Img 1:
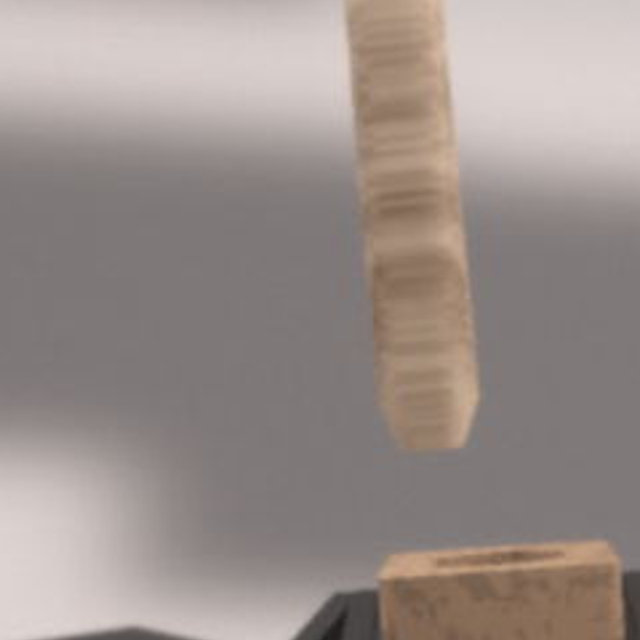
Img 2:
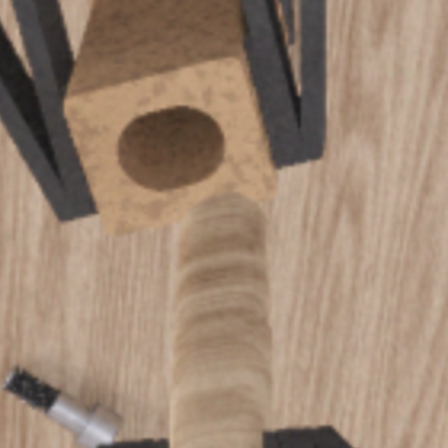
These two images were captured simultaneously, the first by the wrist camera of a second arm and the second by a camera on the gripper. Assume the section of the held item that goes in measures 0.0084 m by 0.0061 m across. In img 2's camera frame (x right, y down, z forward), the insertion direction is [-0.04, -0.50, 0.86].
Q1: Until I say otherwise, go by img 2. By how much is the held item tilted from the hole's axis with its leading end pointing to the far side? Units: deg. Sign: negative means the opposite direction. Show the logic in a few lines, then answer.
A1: Leading end at [224, 209]
30 mm back along its center line: [222, 356]
If it were straight, that would be at [216, 366]
The difference has a component of 11.3 px to the near side
At about 10.21 px/mm, that's 11.3 / 10.21 = 1.1 mm
Its rear end leans asin(1.1 / 30) = 2° that way, so its leading end points to the far side
=> 2
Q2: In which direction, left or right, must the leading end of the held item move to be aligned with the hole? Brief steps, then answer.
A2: Leading end at [224, 209], hole at [171, 149]
Gap along the axis ≈ 9.3 mm
Pushed straight in, it lands at [226, 170]
Its miss has a component of 56.7 px right
Scale that way ≈ 9.66 px/mm
Offset = 56.7 / 9.66 = 5.9 mm
=> Left
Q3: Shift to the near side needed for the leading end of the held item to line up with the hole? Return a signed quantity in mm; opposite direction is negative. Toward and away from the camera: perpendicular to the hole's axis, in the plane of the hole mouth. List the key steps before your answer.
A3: Img 2: leading end at [224, 209], hole at [171, 149]
Img 1: leading end at [433, 448], hole at [498, 558]
Let g be the gap along the axis, d the offset away from img 2's camera, and s the offset to the right in img 2
s ≈ 5.9 mm
In img 2 it looks 5.3 mm out along the axis: 0.41 g + 0.91 d - 0.04 s = 5.3
In img 1 it looks 9.7 mm out along the axis: 0.99 g + 0.11 d + 0.04 s = 9.7
Solving: g = 9.4 mm, d = 1.9 mm
=> 1.9
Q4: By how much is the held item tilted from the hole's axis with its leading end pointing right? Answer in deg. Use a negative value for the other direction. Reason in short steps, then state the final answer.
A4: Leading end at [224, 209]
30 mm back along its center line: [222, 356]
If it were straight, that would be at [216, 366]
The difference has a component of 5.2 px right
At about 11.9 px/mm, that's 5.2 / 11.9 = 0.4 mm
Its rear end leans asin(0.4 / 30) = 1° that way, so its leading end points left
=> -1
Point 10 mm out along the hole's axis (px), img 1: [489, 437]
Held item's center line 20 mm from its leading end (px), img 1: [411, 213]
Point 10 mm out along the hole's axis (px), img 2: [166, 190]
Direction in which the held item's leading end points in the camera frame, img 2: [-0.06, -0.47, 0.88]
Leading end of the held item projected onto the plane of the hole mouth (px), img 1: [441, 557]
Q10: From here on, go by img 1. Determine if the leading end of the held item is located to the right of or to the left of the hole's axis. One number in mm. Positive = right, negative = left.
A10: -4.8
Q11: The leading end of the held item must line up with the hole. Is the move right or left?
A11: Right
